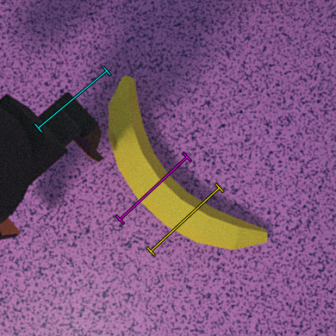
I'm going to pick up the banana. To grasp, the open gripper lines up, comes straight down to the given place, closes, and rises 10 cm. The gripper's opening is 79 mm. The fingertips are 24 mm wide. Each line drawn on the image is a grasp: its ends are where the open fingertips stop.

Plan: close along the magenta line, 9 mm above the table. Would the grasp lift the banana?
Yes.
